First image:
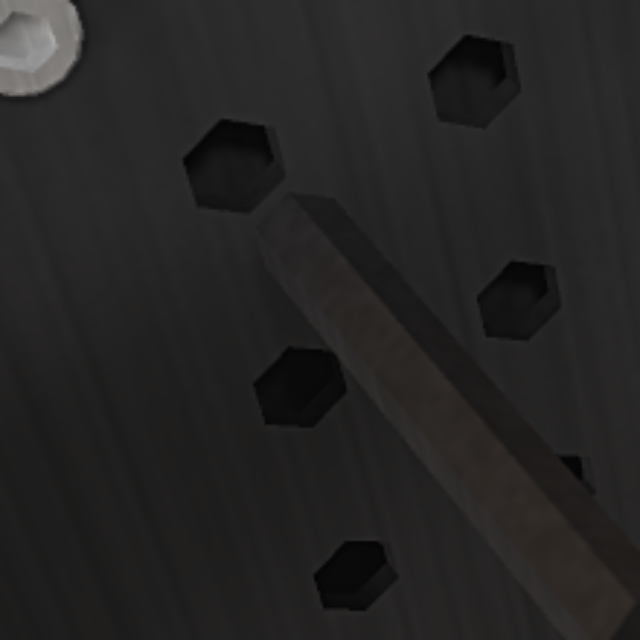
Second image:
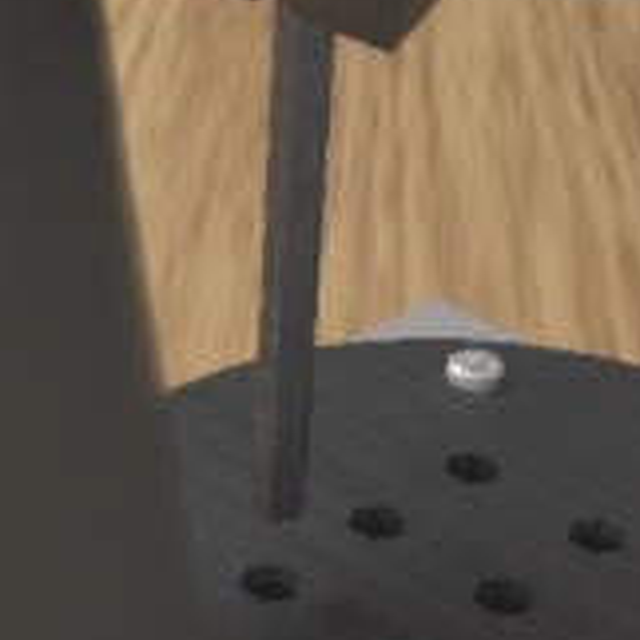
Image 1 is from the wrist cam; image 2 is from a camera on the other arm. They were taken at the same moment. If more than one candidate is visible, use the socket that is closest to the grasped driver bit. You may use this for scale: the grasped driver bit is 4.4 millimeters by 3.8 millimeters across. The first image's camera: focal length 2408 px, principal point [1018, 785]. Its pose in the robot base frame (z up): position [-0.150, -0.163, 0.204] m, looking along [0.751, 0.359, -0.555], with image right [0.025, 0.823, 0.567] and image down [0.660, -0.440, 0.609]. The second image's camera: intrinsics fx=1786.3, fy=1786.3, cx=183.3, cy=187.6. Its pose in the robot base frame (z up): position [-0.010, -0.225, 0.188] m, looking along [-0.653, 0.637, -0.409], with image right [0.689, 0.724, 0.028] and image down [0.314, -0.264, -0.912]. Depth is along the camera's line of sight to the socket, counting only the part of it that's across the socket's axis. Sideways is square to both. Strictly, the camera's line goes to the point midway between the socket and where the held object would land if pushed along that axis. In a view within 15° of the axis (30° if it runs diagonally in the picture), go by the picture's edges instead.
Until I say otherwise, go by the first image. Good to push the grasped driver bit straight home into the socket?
Yes. It's lined up and straight, so push it straight in.
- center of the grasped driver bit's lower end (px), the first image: [297, 230]
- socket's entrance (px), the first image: [235, 167]
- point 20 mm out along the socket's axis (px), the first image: [420, 389]
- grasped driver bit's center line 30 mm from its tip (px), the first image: [613, 608]
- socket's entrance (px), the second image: [270, 582]
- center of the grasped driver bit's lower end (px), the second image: [277, 509]
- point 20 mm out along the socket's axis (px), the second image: [283, 356]
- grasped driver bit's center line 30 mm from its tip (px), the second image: [298, 145]
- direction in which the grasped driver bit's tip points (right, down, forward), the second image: [-0.03, 0.91, 0.41]
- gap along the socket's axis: 6.5 mm
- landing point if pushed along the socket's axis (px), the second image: [272, 580]
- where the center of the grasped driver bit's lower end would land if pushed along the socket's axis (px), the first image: [241, 163]
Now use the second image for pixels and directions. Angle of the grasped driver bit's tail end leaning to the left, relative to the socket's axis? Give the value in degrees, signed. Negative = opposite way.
0
